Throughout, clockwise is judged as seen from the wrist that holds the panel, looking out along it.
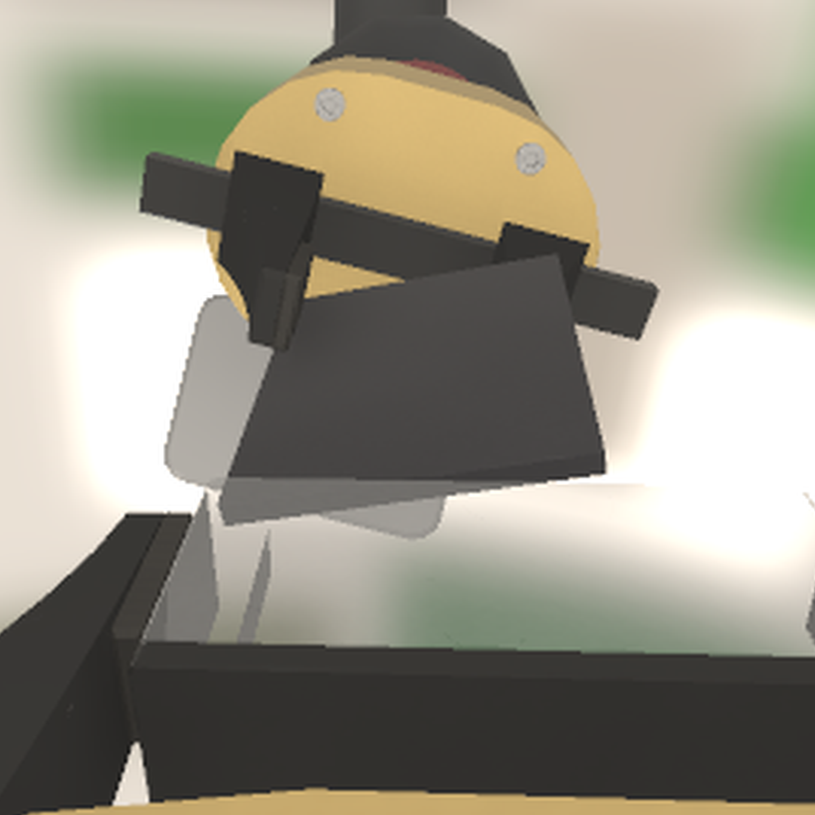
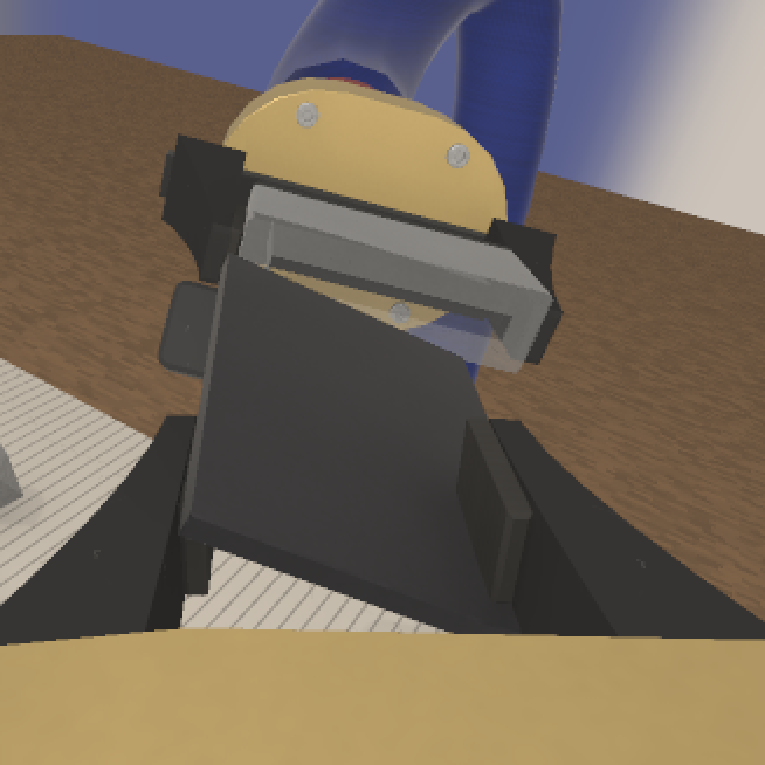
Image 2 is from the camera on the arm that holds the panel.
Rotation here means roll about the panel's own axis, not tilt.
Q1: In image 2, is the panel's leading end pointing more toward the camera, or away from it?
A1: Away
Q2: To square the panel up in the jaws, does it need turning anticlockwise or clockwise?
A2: Anticlockwise
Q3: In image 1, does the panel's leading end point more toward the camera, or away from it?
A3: Toward
